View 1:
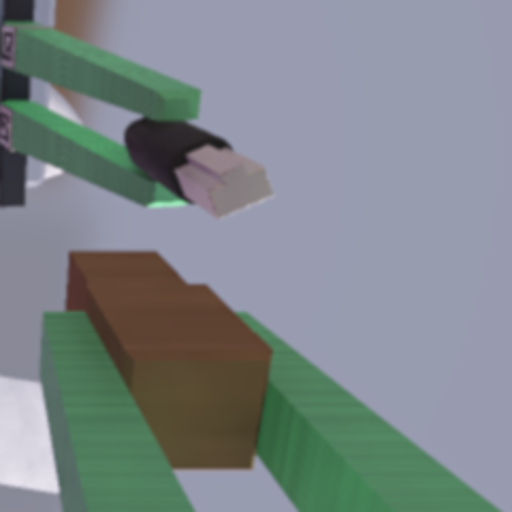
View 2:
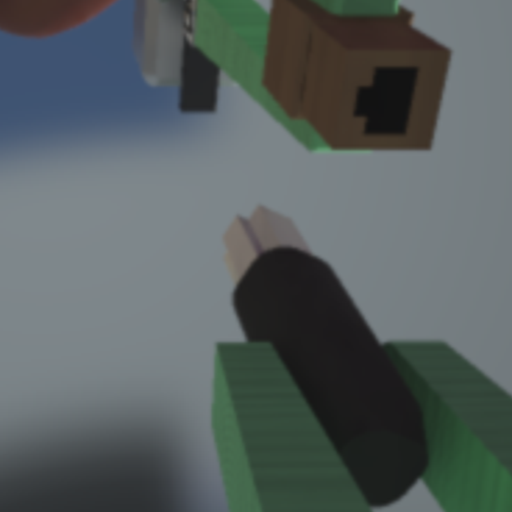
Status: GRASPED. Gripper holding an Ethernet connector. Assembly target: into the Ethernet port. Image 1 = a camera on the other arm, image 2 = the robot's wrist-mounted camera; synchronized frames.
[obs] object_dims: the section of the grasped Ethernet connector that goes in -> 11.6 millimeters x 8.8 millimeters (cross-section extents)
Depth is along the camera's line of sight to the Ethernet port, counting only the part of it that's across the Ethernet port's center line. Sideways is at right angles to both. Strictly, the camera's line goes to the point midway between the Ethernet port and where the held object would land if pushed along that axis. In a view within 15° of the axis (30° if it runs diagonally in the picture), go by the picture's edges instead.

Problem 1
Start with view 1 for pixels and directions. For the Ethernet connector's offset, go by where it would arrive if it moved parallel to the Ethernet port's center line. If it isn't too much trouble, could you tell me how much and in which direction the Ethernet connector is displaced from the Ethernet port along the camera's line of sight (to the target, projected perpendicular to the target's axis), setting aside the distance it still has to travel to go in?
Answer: 5 mm away from the camera

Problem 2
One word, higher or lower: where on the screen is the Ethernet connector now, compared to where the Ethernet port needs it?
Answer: higher
